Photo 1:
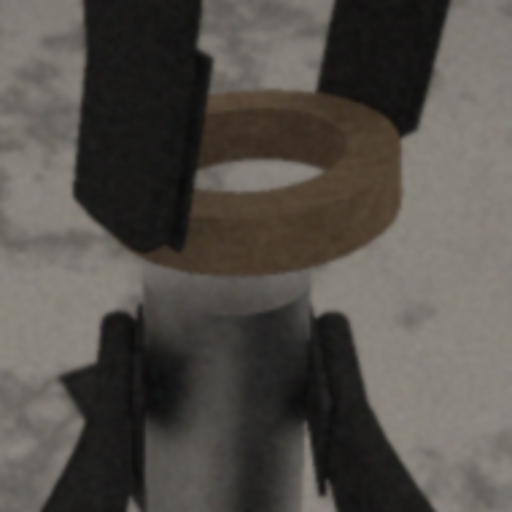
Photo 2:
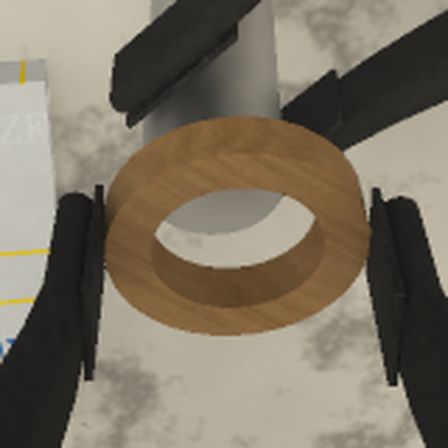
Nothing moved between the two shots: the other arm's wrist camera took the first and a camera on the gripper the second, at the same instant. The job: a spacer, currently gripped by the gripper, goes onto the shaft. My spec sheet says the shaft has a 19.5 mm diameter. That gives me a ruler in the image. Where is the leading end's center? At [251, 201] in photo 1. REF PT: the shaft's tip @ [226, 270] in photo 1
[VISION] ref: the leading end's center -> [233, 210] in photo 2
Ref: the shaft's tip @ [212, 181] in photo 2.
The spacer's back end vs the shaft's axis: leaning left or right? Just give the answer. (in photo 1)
Left
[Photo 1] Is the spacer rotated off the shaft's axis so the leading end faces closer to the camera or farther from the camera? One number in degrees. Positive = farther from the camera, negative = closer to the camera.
1
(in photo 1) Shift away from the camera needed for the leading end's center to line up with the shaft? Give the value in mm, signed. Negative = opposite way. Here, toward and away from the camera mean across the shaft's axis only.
5.8
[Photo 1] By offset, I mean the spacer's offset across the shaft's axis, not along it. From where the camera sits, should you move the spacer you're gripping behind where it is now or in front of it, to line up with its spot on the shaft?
Behind
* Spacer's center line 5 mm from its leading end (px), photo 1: [248, 160]
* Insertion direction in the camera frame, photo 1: [0.02, 0.93, 0.38]
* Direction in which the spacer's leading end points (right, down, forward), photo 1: [0.11, 0.92, 0.38]
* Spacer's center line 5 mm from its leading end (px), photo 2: [236, 240]
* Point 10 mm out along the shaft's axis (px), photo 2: [212, 234]
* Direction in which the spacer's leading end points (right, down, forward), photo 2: [-0.04, -0.62, 0.79]
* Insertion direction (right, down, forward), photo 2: [0.03, -0.57, 0.82]
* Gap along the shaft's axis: 11.8 mm
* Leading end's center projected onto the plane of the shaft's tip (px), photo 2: [231, 148]
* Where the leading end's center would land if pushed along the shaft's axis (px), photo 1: [249, 297]
